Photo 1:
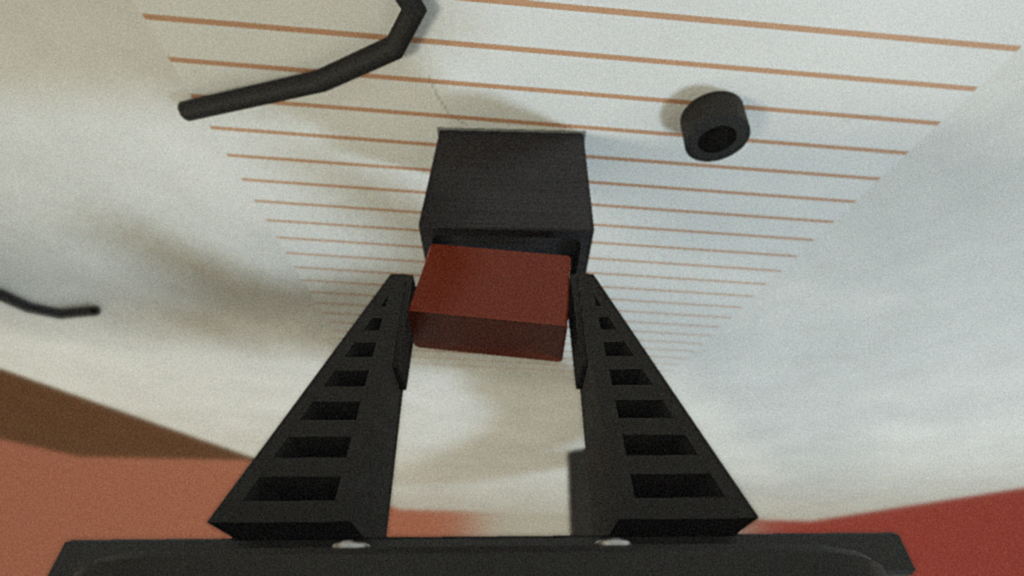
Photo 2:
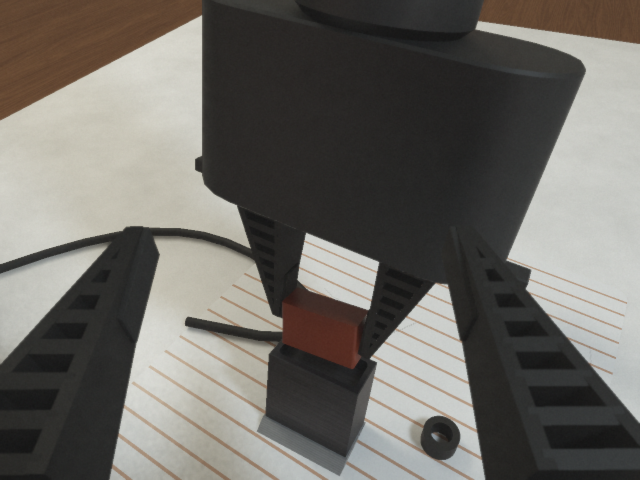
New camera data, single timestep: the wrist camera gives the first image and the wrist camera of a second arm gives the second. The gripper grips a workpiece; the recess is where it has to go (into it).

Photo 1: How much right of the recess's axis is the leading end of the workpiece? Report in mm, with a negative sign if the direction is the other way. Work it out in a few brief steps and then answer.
Leading end at [499, 269], recess at [506, 259]
Gap along the axis ≈ 4.8 mm
Pushed straight in, it lands at [500, 255]
Its miss has a component of 5.6 px left
Scale that way ≈ 3.84 px/mm
Offset = 5.6 / 3.84 = 1.5 mm
Final answer: -1.5
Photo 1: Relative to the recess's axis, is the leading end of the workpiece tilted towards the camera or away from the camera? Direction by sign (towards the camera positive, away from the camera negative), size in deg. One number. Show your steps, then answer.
Leading end at [499, 269]
20 mm back along its center line: [488, 331]
If it were straight, that would be at [495, 334]
The difference has a component of 2.4 px towards the camera
At about 2.53 px/mm, that's 2.4 / 2.53 = 0.9 mm
Its rear end leans asin(0.9 / 20) = 3° that way, so its leading end points away from the camera
Final answer: -3
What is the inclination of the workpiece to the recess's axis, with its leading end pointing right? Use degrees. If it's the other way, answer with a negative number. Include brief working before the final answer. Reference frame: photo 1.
Leading end at [499, 269]
20 mm back along its center line: [488, 331]
If it were straight, that would be at [495, 334]
The difference has a component of 7.8 px left
At about 4.42 px/mm, that's 7.8 / 4.42 = 1.8 mm
Its rear end leans asin(1.8 / 20) = 5° that way, so its leading end points right
Final answer: 5
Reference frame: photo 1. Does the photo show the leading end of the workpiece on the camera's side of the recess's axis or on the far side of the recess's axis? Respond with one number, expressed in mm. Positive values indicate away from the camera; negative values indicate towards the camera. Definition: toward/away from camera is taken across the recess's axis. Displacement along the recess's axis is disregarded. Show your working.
Photo 1: leading end at [499, 269], recess at [506, 259]
Photo 2: leading end at [322, 346], recess at [323, 357]
Let g be the gap along the axis, d the offset away from photo 1's camera, and s the offset to the right in photo 1
s ≈ -1.5 mm
In photo 1 it looks 2.6 mm out along the axis: 0.73 g + 0.69 d + 0.01 s = 2.6
In photo 2 it looks 4.5 mm out along the axis: 0.7 g - 0.65 d - 0.29 s = 4.5
Solving: g = 4.7 mm, d = -1.2 mm
Final answer: -1.2
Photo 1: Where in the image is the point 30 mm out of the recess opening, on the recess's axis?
[501, 357]
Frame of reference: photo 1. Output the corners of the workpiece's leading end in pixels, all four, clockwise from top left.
[429, 243], [571, 256], [566, 293], [435, 281]
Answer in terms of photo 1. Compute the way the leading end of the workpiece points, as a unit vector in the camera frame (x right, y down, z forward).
[0.12, -0.72, 0.68]
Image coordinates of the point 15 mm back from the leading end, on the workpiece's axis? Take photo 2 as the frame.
[324, 319]
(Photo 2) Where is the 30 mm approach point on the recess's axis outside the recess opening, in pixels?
[330, 305]
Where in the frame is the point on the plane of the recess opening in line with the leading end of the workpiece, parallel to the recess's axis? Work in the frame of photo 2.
[321, 354]
